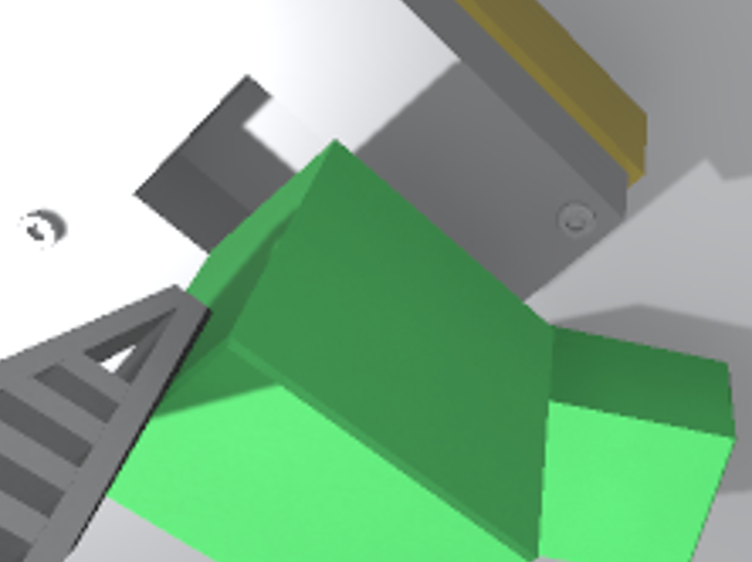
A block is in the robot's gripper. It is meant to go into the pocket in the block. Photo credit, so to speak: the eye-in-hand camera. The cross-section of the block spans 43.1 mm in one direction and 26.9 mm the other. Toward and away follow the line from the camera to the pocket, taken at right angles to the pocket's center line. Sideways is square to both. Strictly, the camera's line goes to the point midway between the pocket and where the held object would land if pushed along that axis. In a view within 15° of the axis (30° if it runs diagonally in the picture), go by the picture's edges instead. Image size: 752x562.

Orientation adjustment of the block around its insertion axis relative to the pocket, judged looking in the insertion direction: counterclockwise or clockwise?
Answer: counterclockwise
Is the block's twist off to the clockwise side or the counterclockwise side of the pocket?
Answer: clockwise
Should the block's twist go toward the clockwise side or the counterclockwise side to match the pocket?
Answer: counterclockwise
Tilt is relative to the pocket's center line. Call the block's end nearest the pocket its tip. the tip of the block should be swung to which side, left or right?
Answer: right
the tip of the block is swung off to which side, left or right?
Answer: left
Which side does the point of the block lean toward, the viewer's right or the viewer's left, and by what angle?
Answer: The viewer's left, 4°
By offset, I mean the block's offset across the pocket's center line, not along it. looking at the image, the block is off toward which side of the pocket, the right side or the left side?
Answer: the right side
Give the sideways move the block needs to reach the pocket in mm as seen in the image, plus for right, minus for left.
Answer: -14.9 mm
